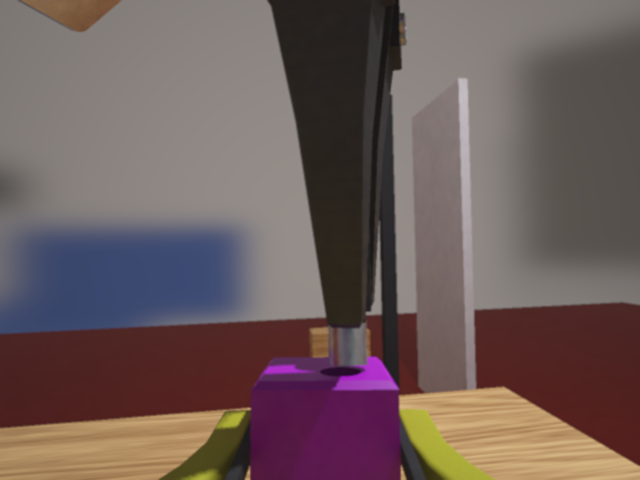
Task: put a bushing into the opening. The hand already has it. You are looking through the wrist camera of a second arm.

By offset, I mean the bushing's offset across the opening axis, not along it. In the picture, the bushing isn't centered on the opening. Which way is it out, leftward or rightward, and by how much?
Rightward, 1.9 mm
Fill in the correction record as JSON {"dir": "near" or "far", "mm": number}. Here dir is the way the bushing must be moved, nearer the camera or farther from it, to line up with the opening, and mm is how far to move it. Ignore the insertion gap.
{"dir": "near", "mm": 1.7}
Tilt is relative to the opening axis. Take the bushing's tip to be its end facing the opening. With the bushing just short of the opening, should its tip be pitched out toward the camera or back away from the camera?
Back away from the camera
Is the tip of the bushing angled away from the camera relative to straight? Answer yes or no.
no
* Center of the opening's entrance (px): (340, 371)
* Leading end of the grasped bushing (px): (348, 364)
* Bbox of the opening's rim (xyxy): [319, 367, 361, 376]
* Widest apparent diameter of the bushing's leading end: 39 px
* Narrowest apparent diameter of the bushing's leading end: 2 px
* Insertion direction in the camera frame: [0.01, 1.00, -0.09]
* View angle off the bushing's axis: 88°
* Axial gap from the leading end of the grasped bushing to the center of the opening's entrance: 1.3 mm
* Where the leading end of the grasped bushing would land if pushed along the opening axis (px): (348, 370)
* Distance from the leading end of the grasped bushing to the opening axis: 2.6 mm
